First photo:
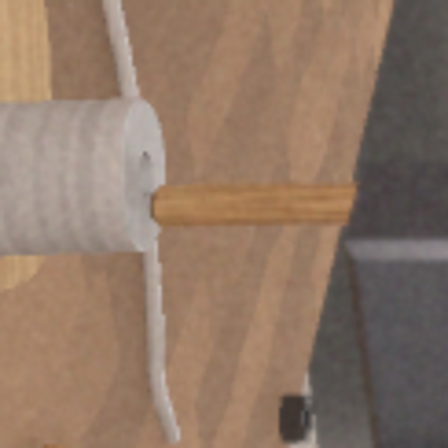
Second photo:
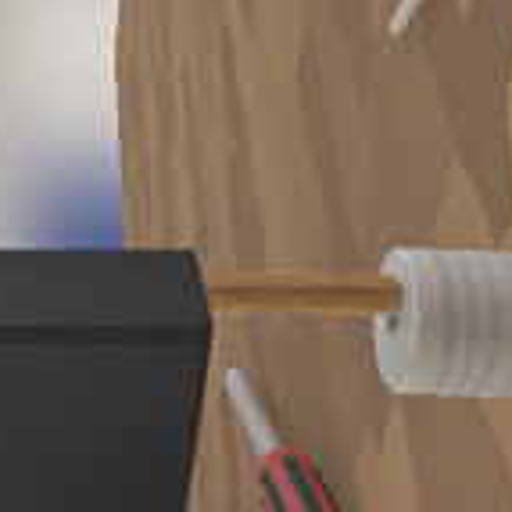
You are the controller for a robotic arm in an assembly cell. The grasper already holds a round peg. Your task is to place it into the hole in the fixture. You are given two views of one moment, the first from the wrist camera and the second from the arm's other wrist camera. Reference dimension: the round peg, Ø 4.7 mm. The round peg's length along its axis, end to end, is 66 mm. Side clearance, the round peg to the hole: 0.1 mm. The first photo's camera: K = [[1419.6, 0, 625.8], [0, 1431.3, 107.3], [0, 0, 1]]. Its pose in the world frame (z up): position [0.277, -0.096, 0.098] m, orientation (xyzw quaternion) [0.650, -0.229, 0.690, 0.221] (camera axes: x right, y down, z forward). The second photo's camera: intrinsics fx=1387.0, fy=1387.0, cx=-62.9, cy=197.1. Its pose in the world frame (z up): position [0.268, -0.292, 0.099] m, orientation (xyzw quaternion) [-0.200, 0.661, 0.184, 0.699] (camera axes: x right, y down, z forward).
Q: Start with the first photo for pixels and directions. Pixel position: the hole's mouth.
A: [146, 174]

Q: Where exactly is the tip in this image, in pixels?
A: [153, 205]

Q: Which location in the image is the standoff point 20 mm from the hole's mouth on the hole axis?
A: [329, 169]

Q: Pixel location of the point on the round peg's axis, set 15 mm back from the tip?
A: [288, 204]

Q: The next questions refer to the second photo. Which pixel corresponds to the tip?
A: [398, 295]

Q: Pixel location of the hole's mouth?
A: [392, 320]

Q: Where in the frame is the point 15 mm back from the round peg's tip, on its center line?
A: [266, 292]

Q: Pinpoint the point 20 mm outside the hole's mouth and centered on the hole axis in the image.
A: [219, 313]

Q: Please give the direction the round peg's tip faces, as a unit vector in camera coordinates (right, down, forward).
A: [1.00, 0.02, -0.02]

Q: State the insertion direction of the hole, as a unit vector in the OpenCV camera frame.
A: [1.00, 0.04, -0.05]

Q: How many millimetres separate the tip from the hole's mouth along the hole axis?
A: 0 mm

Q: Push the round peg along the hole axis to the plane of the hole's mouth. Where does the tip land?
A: [400, 295]

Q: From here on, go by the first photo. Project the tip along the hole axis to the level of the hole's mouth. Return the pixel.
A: [152, 206]

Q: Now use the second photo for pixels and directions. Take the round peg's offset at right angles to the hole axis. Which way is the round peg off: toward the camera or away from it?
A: Toward the camera, 3 mm.

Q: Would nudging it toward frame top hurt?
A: Yes

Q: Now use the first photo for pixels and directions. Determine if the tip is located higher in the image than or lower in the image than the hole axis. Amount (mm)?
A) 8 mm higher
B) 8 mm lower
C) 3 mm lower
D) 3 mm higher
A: C
